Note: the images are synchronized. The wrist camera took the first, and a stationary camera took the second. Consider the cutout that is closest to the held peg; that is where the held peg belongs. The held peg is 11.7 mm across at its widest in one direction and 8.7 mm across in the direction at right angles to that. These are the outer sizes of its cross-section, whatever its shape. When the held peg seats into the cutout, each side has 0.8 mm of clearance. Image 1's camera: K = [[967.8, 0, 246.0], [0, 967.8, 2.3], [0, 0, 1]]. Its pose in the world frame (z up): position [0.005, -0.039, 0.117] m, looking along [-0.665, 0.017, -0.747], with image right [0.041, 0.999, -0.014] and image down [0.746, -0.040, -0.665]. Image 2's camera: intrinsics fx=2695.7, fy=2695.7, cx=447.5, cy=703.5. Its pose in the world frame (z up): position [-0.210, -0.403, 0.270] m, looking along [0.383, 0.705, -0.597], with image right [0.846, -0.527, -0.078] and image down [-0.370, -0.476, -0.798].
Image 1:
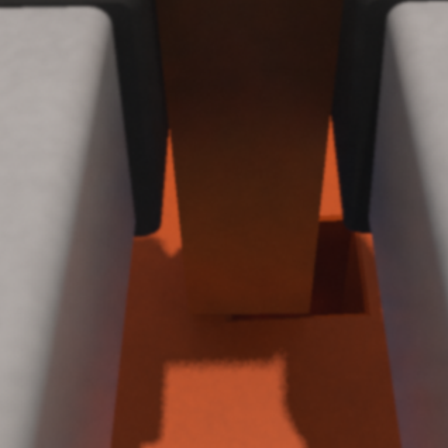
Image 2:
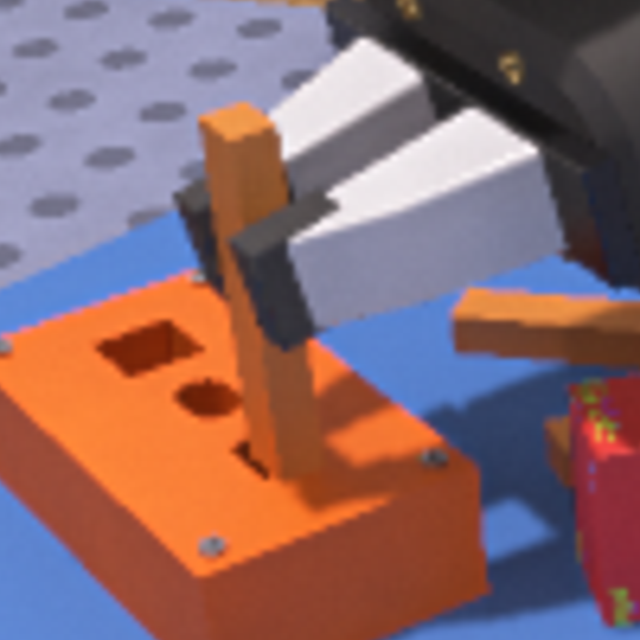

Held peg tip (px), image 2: (287, 461)
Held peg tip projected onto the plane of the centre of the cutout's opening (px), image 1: (248, 273)
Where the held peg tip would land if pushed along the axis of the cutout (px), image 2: (288, 462)
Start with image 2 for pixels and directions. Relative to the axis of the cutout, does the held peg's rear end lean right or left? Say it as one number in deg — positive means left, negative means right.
1
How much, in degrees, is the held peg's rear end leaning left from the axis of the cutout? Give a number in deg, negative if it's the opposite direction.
1
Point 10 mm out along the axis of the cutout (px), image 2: (265, 403)
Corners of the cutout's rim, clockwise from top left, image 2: (228, 447), (279, 428), (316, 459), (264, 479)
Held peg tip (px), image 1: (248, 272)
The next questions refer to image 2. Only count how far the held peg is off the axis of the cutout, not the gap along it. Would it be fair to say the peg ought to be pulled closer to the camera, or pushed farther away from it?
pushed
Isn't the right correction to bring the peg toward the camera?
No
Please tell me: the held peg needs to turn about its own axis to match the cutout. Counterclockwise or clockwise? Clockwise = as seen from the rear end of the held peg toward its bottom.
Counterclockwise
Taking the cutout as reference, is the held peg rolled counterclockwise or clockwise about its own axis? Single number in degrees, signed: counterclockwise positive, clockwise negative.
-2
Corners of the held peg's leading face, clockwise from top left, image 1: (191, 234), (304, 233), (309, 313), (188, 314)
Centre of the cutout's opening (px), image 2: (272, 453)
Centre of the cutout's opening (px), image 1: (293, 265)
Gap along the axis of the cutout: 0.3 mm
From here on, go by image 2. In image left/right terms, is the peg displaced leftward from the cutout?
No
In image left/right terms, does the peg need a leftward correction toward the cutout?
Yes
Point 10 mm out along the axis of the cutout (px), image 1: (296, 216)
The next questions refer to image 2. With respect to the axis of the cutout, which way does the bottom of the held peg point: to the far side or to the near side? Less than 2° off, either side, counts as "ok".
ok
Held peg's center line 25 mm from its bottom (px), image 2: (269, 334)
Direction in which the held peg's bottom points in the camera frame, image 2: [0.09, 0.80, 0.59]
